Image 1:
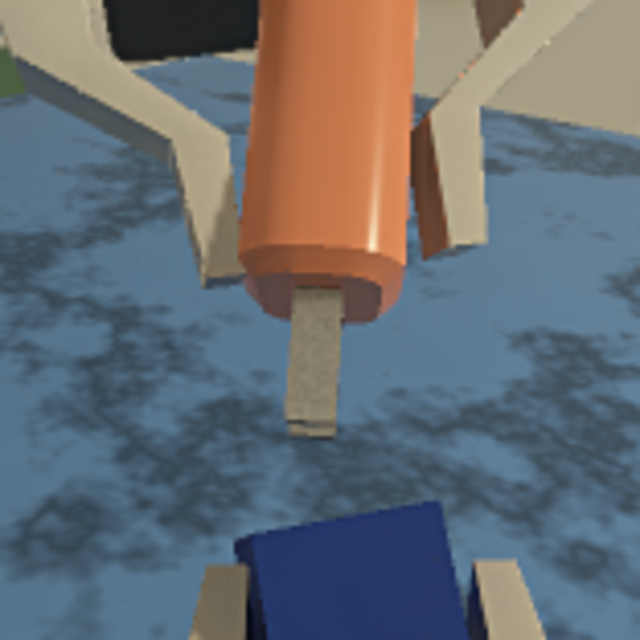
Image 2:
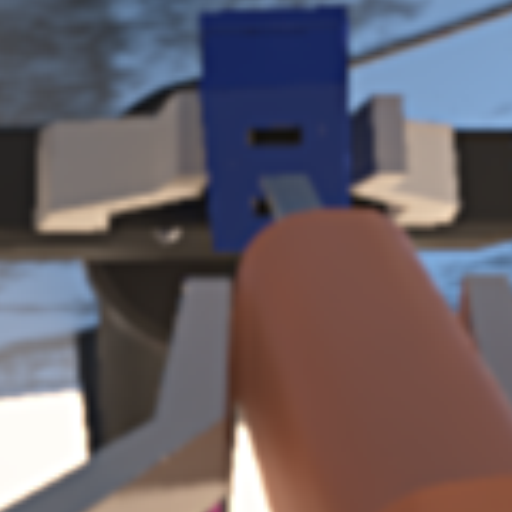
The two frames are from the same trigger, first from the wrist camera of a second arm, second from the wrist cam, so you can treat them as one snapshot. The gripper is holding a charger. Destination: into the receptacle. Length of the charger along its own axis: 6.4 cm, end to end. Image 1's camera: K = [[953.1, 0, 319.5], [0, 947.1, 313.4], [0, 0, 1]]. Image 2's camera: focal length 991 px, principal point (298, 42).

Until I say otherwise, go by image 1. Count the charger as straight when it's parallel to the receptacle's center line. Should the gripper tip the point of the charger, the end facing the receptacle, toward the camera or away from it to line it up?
Away from it

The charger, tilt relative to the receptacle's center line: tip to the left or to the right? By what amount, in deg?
Left, 14°

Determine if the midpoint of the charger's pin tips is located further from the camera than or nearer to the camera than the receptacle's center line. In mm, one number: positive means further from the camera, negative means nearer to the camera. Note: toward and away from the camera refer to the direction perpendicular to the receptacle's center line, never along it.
0.0

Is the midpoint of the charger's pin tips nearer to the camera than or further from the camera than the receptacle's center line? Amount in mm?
0.0 mm

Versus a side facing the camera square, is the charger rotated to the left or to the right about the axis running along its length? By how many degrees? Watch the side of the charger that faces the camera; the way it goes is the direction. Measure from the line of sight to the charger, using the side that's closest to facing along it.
Left, 2°

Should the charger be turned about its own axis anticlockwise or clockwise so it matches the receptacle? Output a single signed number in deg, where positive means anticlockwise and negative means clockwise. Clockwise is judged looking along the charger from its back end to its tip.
10

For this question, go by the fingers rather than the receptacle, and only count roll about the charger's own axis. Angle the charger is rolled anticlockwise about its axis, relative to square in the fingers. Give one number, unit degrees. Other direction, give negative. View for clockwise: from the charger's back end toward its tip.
-8

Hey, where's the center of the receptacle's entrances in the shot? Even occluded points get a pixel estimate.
(326, 522)

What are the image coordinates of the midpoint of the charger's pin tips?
(310, 432)

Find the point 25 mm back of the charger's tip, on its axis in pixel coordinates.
(323, 252)

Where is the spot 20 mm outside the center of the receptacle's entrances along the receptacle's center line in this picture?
(299, 371)

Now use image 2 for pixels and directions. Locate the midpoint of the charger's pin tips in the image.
(278, 217)

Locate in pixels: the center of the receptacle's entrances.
(277, 172)

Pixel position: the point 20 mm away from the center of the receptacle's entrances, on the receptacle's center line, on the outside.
(277, 252)

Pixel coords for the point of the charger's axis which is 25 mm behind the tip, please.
(327, 332)

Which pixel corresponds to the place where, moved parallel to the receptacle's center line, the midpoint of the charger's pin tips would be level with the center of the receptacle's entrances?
(278, 172)

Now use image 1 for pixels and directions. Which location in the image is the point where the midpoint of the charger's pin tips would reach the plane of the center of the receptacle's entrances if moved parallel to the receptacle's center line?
(326, 521)
